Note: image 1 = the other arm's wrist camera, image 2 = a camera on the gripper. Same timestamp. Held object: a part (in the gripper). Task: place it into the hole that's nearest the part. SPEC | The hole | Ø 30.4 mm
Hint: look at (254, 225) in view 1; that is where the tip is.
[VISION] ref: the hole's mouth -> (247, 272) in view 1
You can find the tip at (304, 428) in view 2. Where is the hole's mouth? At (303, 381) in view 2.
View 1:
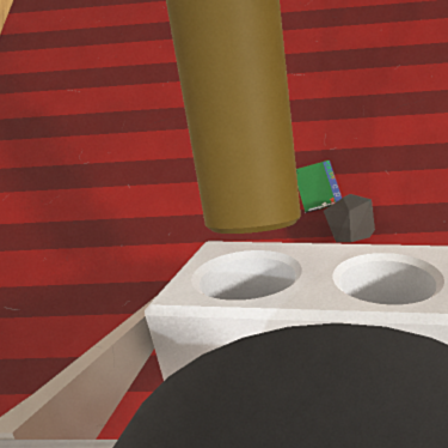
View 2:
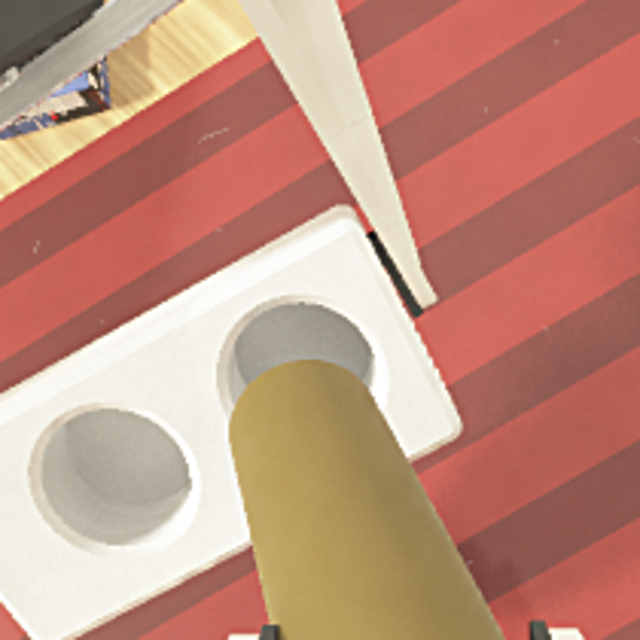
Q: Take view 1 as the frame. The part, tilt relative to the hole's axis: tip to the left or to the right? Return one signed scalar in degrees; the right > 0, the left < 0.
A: +1.2
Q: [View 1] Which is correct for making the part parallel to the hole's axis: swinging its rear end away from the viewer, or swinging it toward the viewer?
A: toward
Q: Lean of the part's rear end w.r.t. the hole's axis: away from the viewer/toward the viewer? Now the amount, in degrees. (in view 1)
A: away, 11.3 deg
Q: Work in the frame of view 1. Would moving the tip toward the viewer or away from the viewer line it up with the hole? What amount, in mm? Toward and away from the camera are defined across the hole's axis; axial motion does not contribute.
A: toward, 4 mm
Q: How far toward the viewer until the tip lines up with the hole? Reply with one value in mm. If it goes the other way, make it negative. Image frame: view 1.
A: +4
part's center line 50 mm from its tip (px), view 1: (229, 41)
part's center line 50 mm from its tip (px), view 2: (357, 567)
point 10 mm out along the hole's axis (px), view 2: (303, 395)
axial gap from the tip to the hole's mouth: 14 mm
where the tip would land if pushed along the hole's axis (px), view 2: (304, 407)
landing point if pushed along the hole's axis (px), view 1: (259, 265)
